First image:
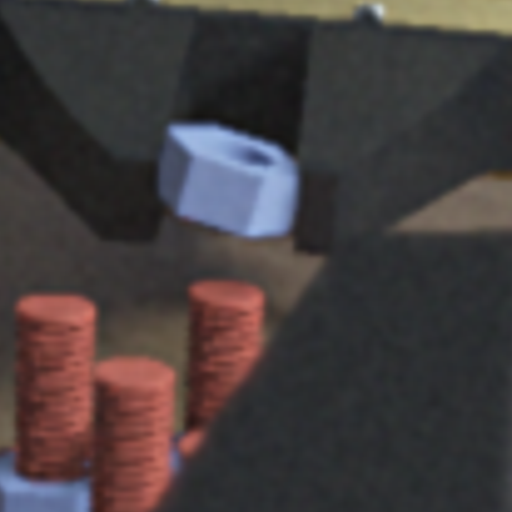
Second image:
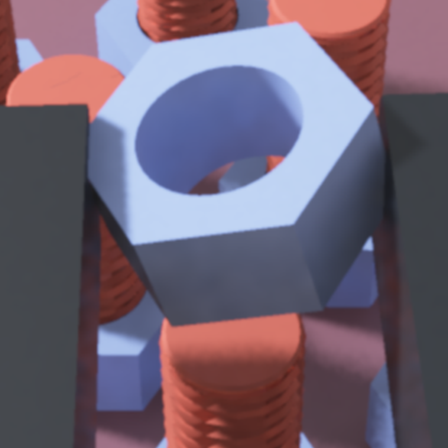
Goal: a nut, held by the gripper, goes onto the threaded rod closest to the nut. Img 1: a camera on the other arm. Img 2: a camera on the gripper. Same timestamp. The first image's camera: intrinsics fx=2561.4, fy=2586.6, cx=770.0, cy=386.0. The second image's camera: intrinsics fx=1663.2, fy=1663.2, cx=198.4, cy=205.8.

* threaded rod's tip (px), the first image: [225, 291]
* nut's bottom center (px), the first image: [219, 211]
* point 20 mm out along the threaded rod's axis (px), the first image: [232, 144]
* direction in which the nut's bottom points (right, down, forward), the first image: [-0.34, 0.90, 0.27]
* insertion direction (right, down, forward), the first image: [-0.11, 0.94, 0.32]
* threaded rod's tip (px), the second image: [232, 330]
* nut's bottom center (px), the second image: [251, 218]
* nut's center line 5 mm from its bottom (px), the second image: [232, 166]
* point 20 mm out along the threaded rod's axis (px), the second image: [230, 124]
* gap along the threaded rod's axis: 11.0 mm
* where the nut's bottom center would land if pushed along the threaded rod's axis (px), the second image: [251, 324]
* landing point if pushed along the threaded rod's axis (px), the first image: [216, 291]
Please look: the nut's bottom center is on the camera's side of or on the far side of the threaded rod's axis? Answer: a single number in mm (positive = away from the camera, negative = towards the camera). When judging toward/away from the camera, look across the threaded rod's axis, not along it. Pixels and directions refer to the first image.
-0.4
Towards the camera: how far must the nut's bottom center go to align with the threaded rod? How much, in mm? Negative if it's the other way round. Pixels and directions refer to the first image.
-0.4
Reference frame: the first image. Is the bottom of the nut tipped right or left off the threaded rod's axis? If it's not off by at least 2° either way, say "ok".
left
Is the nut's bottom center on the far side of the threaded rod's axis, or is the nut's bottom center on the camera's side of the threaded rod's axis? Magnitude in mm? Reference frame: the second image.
far side, 0.5 mm
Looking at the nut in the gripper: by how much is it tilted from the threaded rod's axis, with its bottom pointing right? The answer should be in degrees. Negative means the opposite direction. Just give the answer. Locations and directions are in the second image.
14
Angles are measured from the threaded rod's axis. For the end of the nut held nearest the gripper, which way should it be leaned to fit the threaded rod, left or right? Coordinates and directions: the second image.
right
